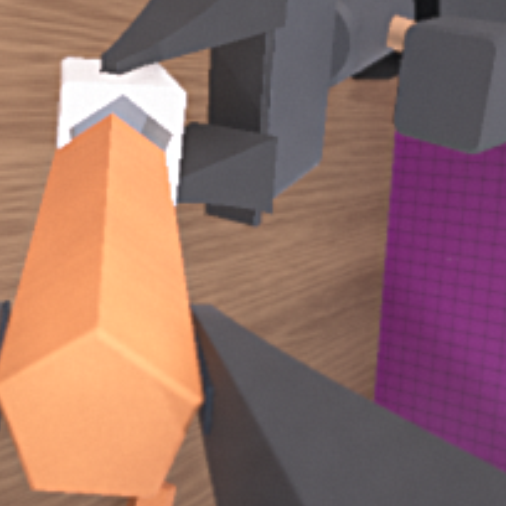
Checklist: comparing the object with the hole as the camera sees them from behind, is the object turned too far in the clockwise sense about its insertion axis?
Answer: No
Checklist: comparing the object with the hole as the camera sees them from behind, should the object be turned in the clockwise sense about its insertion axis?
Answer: Yes
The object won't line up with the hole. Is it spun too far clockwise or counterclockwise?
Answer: It's spun 2.2° too far counterclockwise.
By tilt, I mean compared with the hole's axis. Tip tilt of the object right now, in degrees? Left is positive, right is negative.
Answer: -4.4°
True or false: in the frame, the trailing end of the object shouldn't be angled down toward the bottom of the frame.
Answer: True
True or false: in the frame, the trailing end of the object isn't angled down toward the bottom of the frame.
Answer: False
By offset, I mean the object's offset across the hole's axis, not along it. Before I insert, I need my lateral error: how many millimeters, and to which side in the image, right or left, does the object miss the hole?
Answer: 4 mm, left
